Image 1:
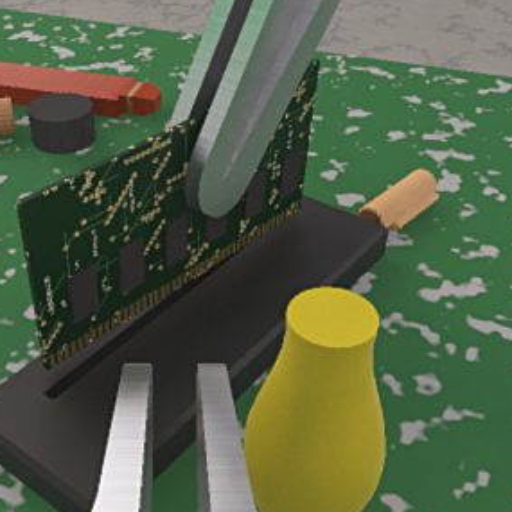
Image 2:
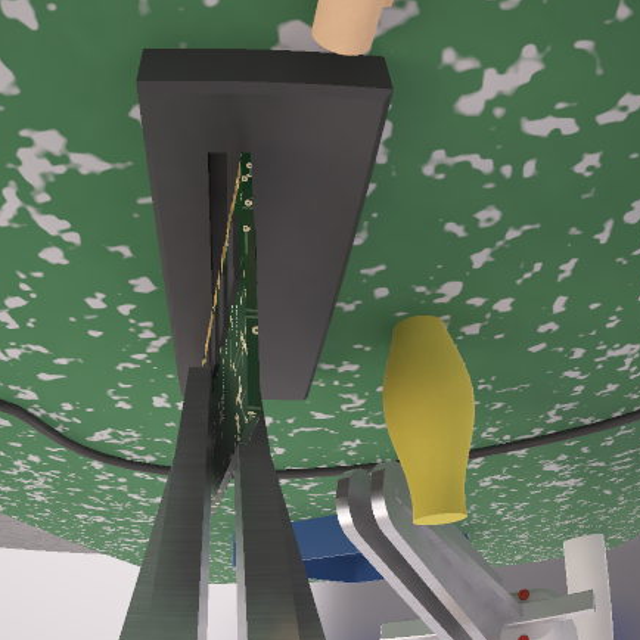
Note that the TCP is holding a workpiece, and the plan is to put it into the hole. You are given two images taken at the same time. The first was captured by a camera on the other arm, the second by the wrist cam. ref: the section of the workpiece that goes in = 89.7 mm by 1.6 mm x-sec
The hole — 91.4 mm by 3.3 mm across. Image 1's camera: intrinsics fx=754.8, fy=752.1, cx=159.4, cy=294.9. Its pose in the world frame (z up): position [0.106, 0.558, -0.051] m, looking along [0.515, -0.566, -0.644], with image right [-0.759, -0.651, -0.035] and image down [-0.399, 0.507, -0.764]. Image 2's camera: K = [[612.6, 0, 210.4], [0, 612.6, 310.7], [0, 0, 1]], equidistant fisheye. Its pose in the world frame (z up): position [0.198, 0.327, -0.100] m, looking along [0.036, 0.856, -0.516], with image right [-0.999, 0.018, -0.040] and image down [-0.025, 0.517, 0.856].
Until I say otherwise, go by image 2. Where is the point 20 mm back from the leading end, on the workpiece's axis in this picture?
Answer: (217, 378)
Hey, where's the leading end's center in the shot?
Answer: (218, 296)
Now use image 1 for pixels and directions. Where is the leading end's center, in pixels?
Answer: (186, 280)
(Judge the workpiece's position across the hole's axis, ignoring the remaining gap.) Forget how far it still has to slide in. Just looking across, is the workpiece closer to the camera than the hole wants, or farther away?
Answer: farther away
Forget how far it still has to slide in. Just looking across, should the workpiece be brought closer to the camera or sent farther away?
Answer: closer
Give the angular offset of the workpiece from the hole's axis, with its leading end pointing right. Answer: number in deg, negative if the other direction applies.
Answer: -1.3
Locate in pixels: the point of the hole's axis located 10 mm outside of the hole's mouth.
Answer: (178, 262)
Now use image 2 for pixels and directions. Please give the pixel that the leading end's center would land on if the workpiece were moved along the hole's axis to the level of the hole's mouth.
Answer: (218, 289)
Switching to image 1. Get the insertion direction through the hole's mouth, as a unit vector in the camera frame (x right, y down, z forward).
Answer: [0.04, 0.76, 0.64]
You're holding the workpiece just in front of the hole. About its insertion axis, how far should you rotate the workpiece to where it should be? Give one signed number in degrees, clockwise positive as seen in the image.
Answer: -6.3°
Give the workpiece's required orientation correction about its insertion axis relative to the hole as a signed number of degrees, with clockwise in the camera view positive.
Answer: -6.3°
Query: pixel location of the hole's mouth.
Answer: (179, 293)
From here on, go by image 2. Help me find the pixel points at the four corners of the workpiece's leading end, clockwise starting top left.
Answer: (239, 160), (248, 161), (205, 377), (199, 376)
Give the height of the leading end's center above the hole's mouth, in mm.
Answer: 2
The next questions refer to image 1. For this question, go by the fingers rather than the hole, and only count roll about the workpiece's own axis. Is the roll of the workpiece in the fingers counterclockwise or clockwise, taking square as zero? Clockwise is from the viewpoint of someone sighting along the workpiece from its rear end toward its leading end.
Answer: clockwise
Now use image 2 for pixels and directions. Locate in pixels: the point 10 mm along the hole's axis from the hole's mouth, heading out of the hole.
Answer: (217, 335)
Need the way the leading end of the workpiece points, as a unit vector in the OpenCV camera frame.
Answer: [0.01, -0.86, 0.52]
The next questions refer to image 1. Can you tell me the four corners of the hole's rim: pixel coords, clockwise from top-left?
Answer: (44, 391), (273, 212), (283, 216), (55, 398)
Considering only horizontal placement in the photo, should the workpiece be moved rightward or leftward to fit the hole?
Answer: It should be moved leftward.
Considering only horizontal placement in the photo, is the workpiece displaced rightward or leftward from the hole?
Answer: It's displaced rightward.
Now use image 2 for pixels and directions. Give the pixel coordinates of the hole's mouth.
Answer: (219, 297)
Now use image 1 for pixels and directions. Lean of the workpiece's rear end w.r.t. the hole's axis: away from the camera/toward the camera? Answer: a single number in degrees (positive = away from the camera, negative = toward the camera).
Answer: -1.3
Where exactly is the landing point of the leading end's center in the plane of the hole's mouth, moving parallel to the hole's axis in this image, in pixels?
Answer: (186, 286)
